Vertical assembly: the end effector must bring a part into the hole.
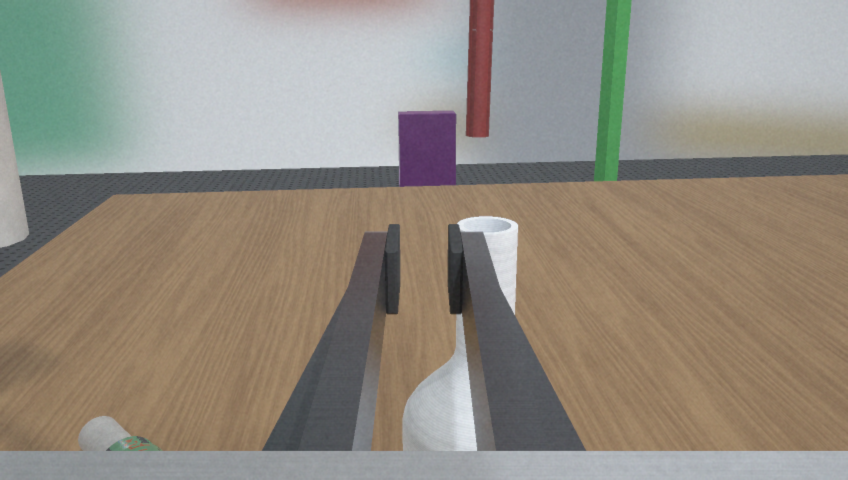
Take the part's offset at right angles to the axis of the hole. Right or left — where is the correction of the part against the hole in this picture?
Right

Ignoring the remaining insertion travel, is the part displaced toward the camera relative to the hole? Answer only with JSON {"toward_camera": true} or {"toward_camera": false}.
{"toward_camera": true}

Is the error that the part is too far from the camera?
No
